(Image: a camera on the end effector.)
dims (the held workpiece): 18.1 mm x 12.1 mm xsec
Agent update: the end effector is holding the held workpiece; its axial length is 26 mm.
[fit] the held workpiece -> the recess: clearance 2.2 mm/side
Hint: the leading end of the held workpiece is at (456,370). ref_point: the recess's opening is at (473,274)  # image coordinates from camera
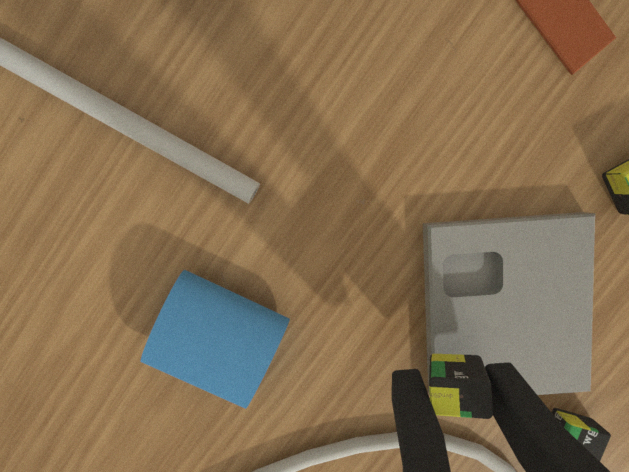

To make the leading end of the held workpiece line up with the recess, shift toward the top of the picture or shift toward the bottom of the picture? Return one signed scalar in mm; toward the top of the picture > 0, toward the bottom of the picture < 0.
+34.2

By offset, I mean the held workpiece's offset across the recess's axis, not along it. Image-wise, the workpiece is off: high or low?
Low

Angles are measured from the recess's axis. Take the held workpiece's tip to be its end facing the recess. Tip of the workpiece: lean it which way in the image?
Left

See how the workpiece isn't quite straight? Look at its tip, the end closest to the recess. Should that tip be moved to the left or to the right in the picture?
Left

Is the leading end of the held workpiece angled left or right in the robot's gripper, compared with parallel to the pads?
Right

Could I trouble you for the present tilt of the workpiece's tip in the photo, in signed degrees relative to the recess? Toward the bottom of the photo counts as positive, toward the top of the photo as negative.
+6.9°

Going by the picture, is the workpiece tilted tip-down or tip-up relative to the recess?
tip-down

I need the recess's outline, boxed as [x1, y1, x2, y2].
[442, 251, 503, 298]

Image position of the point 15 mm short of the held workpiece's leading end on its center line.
(458,385)

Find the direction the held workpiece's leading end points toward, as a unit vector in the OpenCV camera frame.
[0.29, -0.01, 0.96]

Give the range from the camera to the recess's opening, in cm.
16.3 cm

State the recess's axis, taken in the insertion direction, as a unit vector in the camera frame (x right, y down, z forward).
[-0.01, -0.14, 0.99]

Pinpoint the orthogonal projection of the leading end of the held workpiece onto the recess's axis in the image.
(481,279)

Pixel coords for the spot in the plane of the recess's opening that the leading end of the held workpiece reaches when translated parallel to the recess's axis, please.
(449,361)

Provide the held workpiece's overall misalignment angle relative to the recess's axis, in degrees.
18.5
